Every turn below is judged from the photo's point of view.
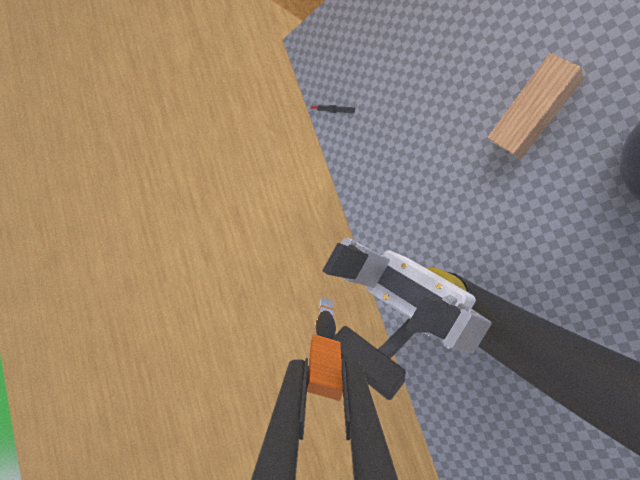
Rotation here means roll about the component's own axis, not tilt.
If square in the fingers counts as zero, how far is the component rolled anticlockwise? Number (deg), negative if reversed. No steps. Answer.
-17
